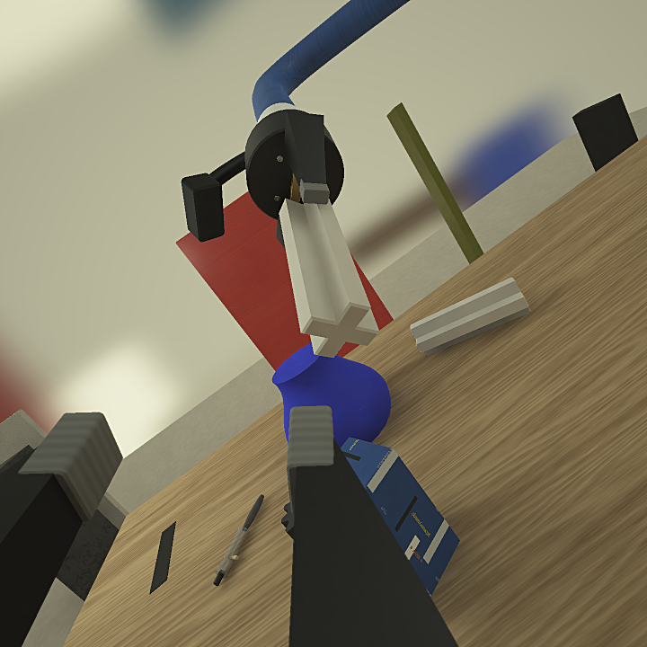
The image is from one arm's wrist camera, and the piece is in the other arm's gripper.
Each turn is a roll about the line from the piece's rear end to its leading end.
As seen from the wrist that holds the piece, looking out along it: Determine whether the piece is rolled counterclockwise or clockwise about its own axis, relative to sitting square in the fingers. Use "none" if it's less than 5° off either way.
Counterclockwise

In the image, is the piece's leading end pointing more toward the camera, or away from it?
Toward

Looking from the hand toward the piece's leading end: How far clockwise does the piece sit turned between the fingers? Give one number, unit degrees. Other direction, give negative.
-16.7
